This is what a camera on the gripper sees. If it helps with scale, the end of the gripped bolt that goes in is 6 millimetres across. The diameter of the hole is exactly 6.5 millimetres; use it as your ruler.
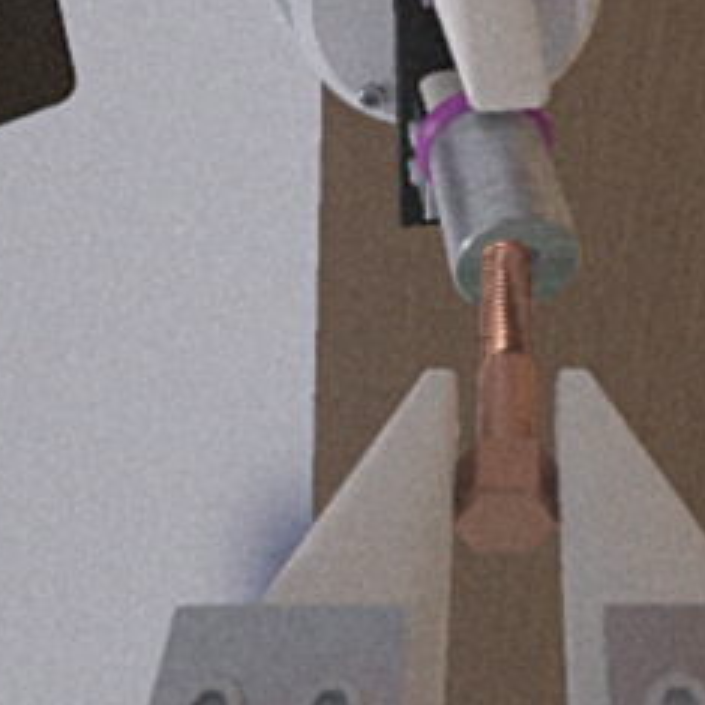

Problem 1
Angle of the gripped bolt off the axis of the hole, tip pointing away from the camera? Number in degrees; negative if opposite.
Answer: 6
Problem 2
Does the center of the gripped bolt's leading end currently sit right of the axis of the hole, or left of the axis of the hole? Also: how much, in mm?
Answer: 1.0 mm left
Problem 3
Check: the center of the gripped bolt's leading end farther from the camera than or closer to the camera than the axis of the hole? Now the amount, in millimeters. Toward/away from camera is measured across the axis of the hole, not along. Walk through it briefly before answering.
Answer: Tip at x=507, y=256, hole at x=518, y=265
Gap along the axis ≈ 5.0 mm
Pushed straight in, it lands at x=499, y=227
Its miss has a component of 40.9 px closer to the camera
Scale that way ≈ 5.7 px/mm
Offset = 40.9 / 5.7 = 7.2 mm
Answer: 7.2 mm closer
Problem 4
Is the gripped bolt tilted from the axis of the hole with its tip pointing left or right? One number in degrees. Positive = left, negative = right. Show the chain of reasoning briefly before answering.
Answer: Tip at x=507, y=256
30 mm back along its center line: x=506, y=467
If it were straight, that would be at x=567, y=476
The difference has a component of 55.9 px left
At about 10.54 px/mm, that's 55.9 / 10.54 = 5.3 mm
Its rear end leans asin(5.3 / 30) = 10° that way, so its tip points right
Answer: -10
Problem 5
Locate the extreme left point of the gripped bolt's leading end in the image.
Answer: x=483, y=260
